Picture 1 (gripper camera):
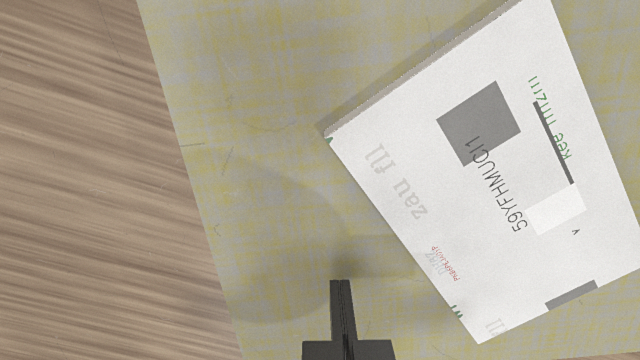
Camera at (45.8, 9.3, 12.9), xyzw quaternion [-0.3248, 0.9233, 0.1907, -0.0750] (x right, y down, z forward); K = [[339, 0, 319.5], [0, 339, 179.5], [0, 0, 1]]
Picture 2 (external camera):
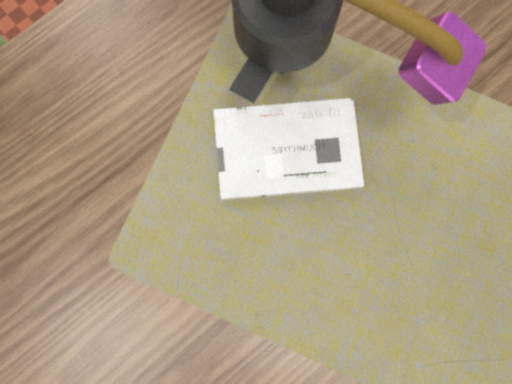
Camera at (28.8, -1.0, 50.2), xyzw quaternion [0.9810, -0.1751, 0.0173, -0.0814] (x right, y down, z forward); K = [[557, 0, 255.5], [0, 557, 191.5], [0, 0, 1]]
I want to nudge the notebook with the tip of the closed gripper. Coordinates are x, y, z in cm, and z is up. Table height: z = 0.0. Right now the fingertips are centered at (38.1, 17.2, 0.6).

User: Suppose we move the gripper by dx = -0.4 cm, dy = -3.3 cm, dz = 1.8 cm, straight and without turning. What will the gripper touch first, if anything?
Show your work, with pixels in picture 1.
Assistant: Path of the gripper's tip: (339, 292) to (405, 277)
Height above the table: 0.6 cm to 2.5 cm
Nothing is in the way.
Answer: Nothing
